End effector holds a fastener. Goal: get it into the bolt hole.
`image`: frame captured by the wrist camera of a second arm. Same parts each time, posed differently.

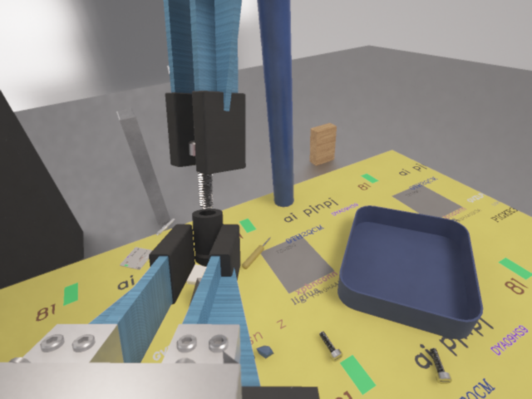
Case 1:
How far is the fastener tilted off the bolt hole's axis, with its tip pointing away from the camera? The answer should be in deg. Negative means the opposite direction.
2
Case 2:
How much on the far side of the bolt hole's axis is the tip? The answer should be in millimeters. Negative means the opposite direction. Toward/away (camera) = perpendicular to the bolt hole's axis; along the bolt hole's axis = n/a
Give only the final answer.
1.4
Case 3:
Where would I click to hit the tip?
[206, 206]
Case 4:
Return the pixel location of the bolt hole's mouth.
[207, 212]
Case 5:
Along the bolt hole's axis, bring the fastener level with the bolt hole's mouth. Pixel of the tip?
[206, 212]

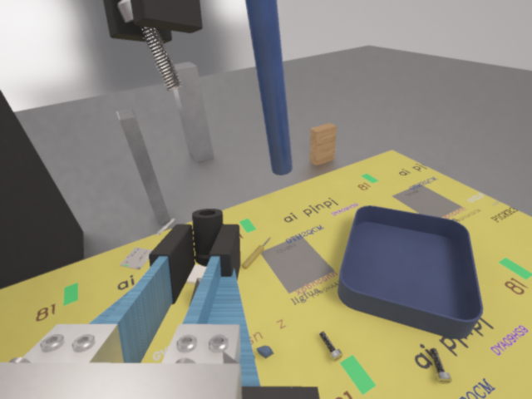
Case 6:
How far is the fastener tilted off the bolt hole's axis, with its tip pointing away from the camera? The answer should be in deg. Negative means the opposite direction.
16
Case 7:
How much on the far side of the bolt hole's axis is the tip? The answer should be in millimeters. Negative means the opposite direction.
-7.9
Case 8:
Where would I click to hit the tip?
[175, 87]
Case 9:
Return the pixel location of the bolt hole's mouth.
[207, 212]
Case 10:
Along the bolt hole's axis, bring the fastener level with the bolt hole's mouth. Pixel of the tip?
[185, 219]

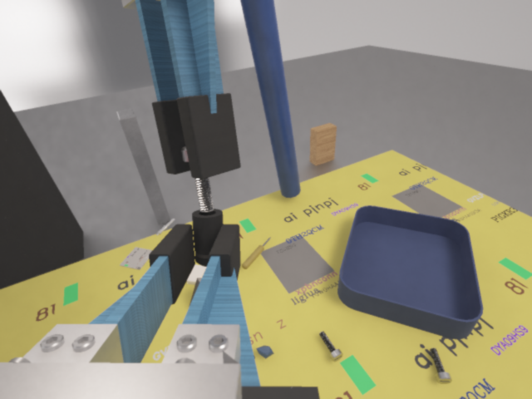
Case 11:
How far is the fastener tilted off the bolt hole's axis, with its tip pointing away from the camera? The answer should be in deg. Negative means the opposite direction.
2
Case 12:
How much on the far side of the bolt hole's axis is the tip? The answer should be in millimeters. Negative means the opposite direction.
1.7
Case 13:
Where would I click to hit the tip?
[207, 210]
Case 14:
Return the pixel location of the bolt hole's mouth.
[207, 212]
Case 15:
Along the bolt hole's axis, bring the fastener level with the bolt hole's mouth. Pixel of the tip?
[207, 212]

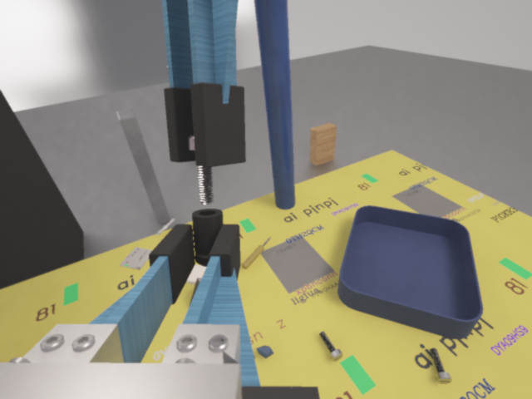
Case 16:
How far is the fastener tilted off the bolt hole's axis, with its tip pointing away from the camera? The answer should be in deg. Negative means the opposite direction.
0
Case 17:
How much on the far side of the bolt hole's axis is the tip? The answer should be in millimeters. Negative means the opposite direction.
0.0
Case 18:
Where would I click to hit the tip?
[206, 202]
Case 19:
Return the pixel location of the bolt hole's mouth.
[207, 212]
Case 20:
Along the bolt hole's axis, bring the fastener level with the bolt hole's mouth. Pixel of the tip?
[207, 212]

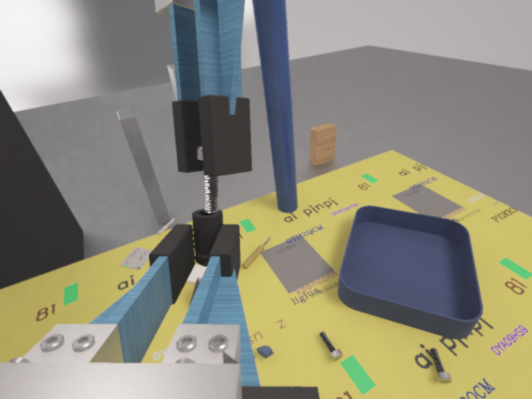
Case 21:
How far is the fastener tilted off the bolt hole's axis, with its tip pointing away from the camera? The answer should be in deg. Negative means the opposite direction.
-1
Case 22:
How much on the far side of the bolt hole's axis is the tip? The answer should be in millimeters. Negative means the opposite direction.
1.8
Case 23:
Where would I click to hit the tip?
[211, 211]
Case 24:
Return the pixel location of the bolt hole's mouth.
[207, 212]
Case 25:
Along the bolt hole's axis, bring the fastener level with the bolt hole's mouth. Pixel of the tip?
[211, 211]

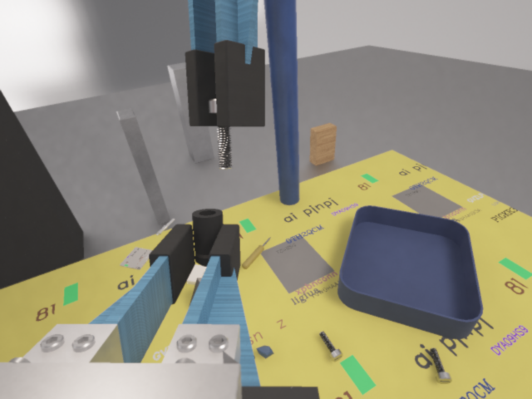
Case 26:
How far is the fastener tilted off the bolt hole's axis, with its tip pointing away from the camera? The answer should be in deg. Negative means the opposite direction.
0
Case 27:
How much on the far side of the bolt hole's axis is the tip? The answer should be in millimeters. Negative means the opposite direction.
4.4
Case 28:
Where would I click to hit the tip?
[225, 167]
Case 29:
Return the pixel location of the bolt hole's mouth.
[207, 212]
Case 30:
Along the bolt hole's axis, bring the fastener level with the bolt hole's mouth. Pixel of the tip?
[227, 209]
